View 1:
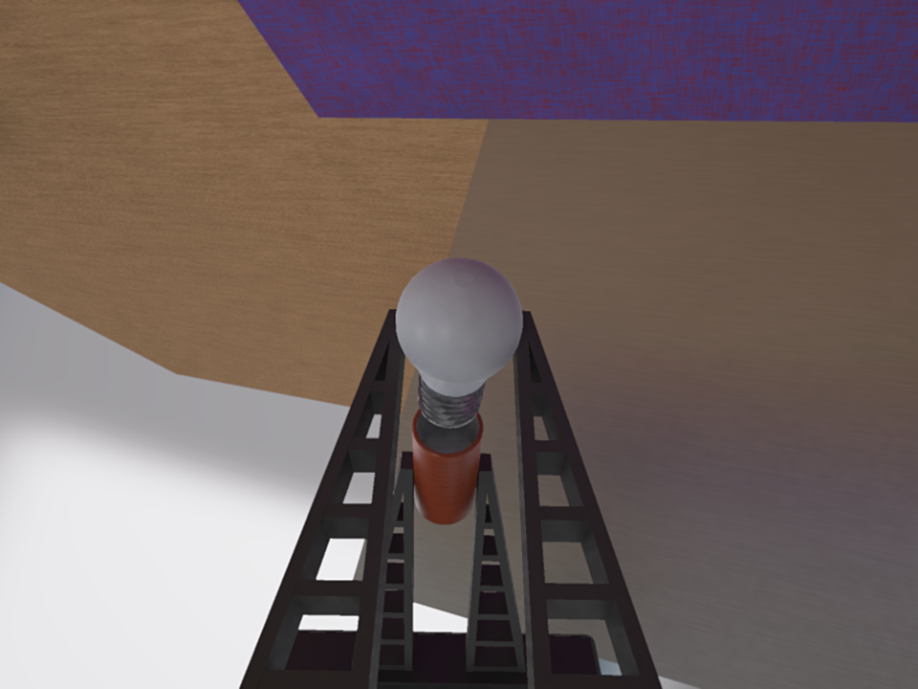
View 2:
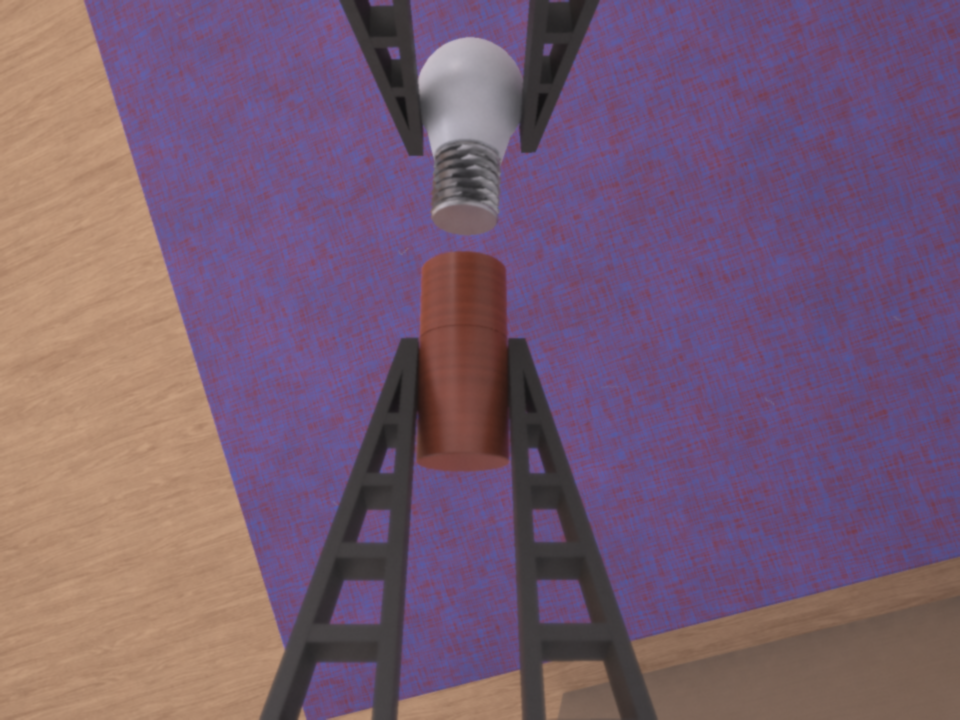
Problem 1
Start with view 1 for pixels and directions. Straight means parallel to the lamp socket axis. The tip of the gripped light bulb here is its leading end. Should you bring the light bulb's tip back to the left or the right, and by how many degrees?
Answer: The right, 2.3°

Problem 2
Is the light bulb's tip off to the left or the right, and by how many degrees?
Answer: The left, 2.3°

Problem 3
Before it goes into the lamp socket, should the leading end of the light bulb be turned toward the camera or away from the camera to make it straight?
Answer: toward
